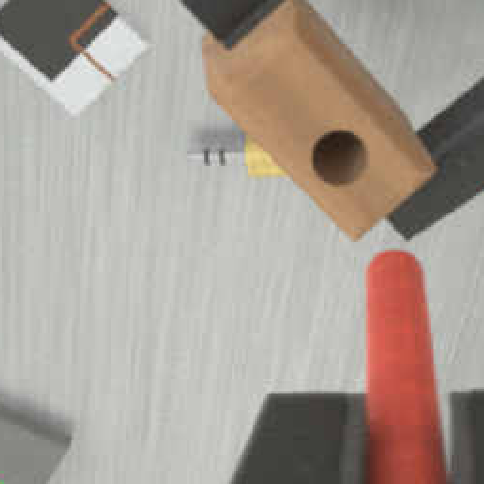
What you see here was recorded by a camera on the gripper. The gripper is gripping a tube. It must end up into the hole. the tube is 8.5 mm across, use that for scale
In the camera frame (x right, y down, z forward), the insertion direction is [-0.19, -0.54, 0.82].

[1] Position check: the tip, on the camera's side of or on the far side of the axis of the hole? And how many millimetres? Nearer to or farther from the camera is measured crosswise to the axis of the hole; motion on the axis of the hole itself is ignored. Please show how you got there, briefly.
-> Tip at (394, 276), hole at (339, 158)
Gap along the axis ≈ 30.5 mm
Pushed straight in, it lands at (364, 201)
Its miss has a component of 49.3 px away from the camera
Scale that way ≈ 5.85 px/mm
Offset = 49.3 / 5.85 = 8.4 mm
Final answer: 8.4 mm to the far side

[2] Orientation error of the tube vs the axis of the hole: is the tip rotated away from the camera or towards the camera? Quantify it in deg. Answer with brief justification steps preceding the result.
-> Tip at (394, 276)
50 mm back along its center line: (406, 451)
If it were straight, that would be at (469, 462)
The difference has a component of 30.9 px towards the camera
At about 7.49 px/mm, that's 30.9 / 7.49 = 4.1 mm
Its rear end leans asin(4.1 / 50) = 5° that way, so its tip points away from the camera
Final answer: 5° away

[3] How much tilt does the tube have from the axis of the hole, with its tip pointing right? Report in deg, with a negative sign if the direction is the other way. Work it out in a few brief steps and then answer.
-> Tip at (394, 276)
50 mm back along its center line: (406, 451)
If it were straight, that would be at (469, 462)
The difference has a component of 54.8 px left
At about 9.11 px/mm, that's 54.8 / 9.11 = 6.0 mm
Its rear end leans asin(6.0 / 50) = 7° that way, so its tip points right
Final answer: 7
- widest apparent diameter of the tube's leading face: 59 px
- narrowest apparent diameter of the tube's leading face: 55 px
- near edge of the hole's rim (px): (329, 132)
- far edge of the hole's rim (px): (349, 184)
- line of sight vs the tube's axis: 22°
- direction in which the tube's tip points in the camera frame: [-0.05, -0.51, 0.86]
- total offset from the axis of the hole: 8.5 mm
